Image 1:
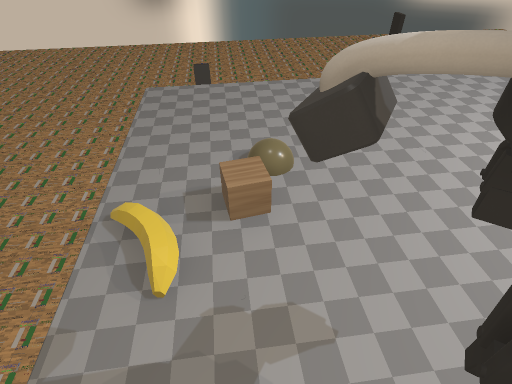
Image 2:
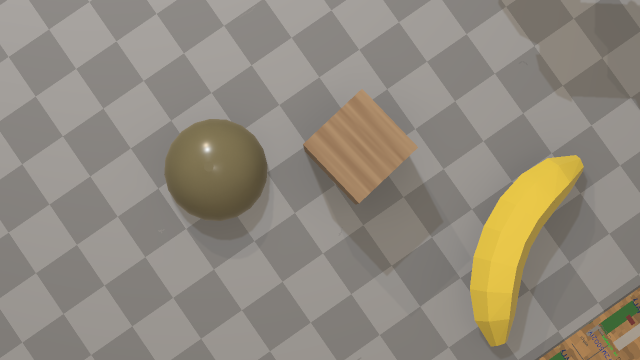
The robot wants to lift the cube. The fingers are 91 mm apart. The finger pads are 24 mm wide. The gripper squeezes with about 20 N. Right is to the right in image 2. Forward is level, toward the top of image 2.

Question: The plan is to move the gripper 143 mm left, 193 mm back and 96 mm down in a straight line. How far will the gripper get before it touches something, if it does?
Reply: About 231 mm
